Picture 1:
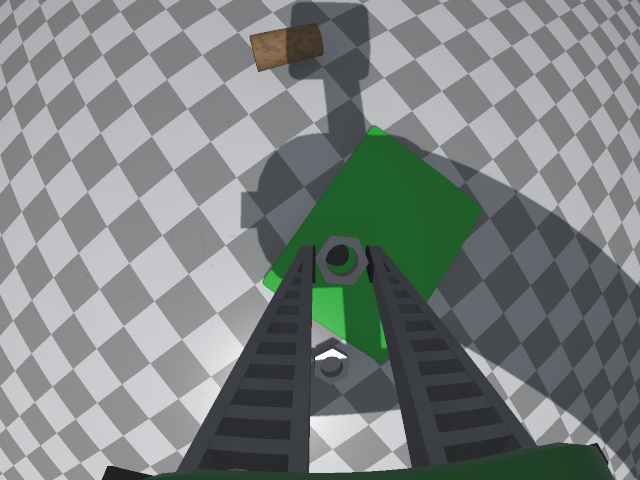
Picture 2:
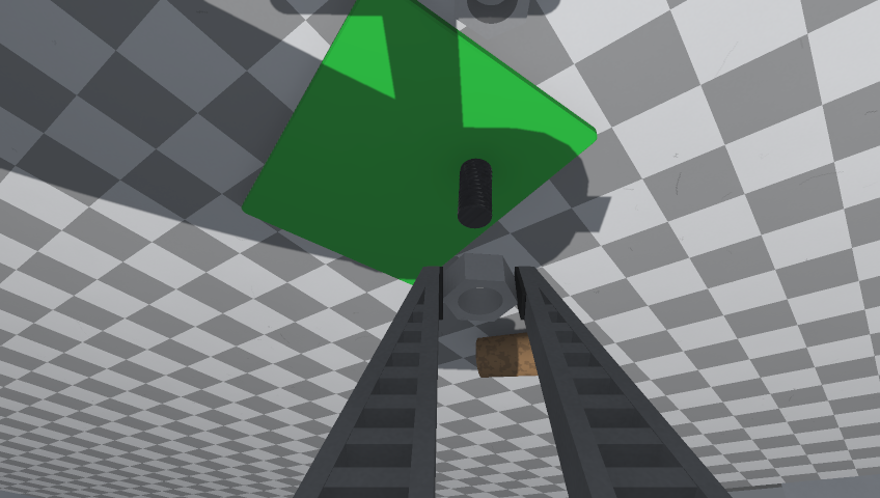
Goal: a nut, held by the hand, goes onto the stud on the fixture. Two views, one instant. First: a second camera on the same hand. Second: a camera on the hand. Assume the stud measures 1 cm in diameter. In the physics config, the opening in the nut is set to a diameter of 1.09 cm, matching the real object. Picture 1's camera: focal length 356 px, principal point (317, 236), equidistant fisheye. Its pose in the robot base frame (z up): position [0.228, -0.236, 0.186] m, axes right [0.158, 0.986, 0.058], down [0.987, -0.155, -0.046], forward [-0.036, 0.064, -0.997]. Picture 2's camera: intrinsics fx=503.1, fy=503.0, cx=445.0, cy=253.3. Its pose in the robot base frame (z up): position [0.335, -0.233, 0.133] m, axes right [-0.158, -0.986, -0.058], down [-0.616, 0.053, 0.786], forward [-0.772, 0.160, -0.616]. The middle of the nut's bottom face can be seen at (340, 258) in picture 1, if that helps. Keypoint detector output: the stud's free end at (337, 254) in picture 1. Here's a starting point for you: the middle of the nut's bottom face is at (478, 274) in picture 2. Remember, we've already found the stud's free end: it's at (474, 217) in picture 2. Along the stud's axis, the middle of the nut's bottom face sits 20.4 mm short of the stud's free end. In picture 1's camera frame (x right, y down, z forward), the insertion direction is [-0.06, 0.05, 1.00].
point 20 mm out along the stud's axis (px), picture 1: (344, 254)
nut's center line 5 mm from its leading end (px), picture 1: (341, 259)
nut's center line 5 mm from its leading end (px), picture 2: (479, 290)
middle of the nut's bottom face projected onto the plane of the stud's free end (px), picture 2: (480, 215)
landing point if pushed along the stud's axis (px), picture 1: (334, 257)
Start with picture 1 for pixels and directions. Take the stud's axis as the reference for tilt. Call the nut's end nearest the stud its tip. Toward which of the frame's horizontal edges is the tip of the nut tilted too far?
Toward the top edge
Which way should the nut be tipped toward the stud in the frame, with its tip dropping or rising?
dropping
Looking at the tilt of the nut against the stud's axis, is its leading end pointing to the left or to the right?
right
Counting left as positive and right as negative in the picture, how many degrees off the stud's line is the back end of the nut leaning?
3°
